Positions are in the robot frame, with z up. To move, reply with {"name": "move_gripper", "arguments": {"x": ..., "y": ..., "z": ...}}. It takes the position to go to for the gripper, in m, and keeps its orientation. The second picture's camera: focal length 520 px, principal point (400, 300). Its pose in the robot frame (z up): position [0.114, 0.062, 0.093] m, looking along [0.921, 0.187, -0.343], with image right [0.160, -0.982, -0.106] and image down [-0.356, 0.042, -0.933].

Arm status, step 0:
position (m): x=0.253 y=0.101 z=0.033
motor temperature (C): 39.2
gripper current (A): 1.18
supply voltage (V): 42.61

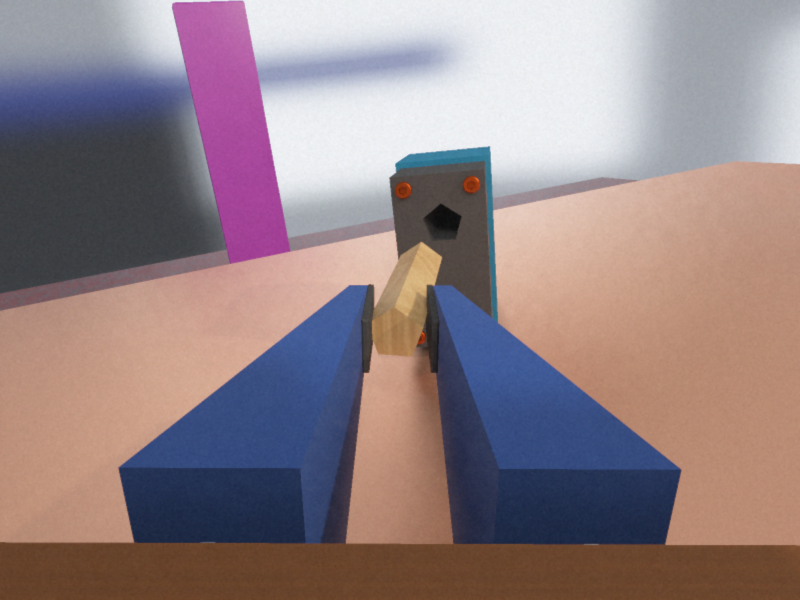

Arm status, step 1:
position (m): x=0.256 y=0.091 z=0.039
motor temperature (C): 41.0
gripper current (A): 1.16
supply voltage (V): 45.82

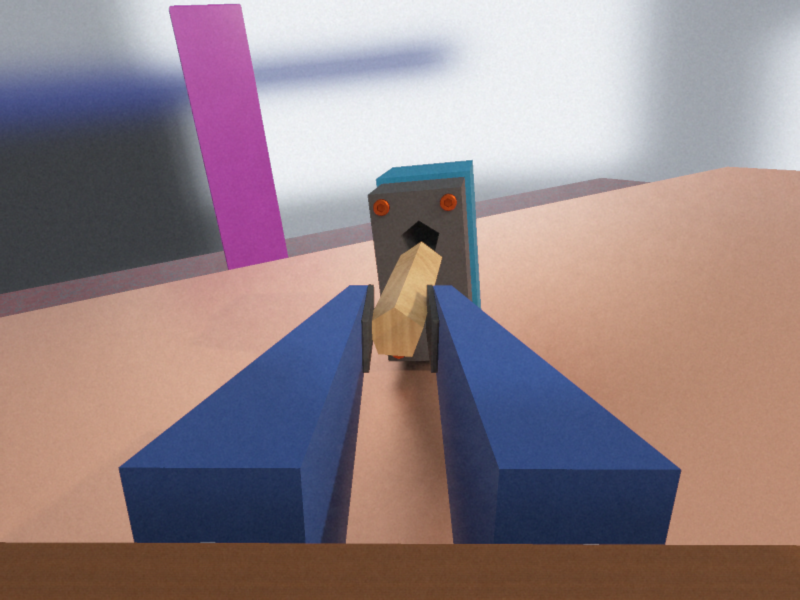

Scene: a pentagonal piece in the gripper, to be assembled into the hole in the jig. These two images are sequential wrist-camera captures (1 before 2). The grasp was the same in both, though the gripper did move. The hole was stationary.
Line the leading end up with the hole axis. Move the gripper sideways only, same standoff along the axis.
{"name": "move_gripper", "arguments": {"x": 0.256, "y": 0.094, "z": 0.041}}
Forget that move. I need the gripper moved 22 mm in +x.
{"name": "move_gripper", "arguments": {"x": 0.278, "y": 0.091, "z": 0.039}}
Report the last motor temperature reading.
41.0 C
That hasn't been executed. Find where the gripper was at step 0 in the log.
x=0.253 y=0.101 z=0.033
